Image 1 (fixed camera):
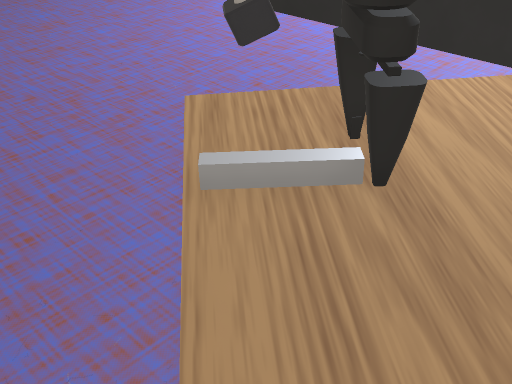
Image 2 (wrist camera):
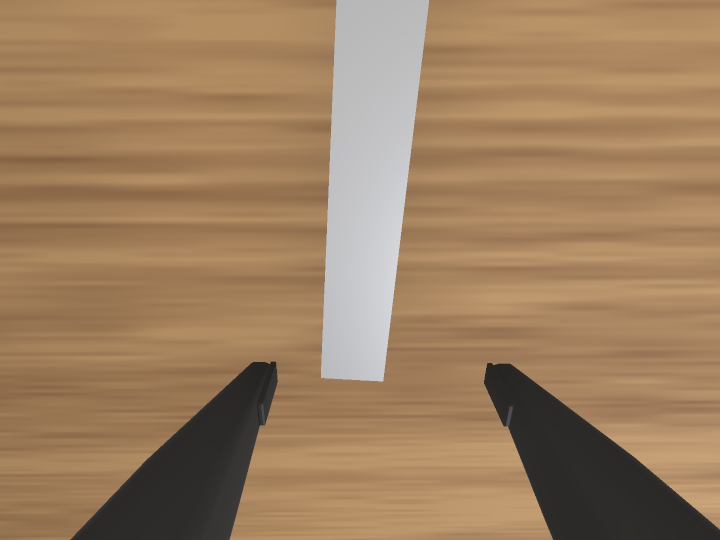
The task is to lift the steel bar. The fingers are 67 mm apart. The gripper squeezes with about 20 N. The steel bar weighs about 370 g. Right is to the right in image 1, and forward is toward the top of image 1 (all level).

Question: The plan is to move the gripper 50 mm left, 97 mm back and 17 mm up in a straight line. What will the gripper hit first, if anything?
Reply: The steel bar
